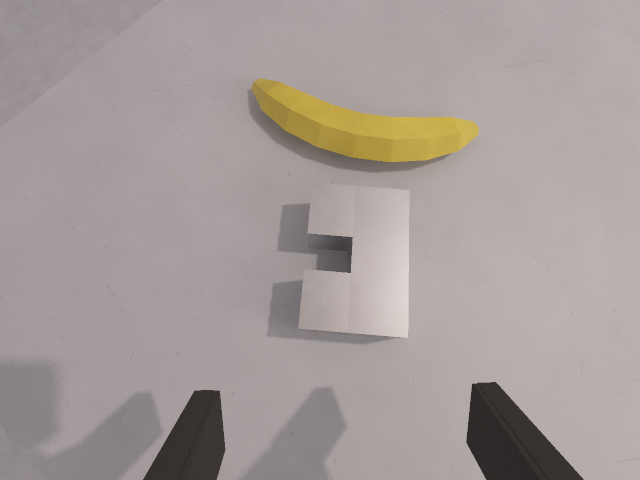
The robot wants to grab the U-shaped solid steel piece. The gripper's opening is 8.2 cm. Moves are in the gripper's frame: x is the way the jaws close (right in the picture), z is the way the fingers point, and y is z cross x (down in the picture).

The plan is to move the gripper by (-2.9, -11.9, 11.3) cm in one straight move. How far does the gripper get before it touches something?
All the way

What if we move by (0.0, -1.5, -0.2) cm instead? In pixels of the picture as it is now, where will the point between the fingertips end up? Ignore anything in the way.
(347, 381)
